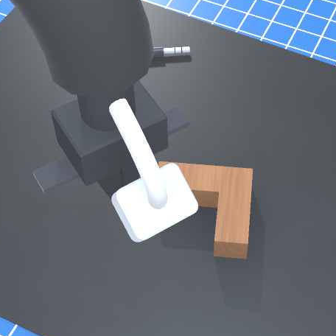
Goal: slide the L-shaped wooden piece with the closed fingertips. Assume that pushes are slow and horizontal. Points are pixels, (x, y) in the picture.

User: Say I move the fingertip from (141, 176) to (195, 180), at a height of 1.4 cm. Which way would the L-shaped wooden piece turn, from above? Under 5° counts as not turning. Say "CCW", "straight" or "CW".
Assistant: CW
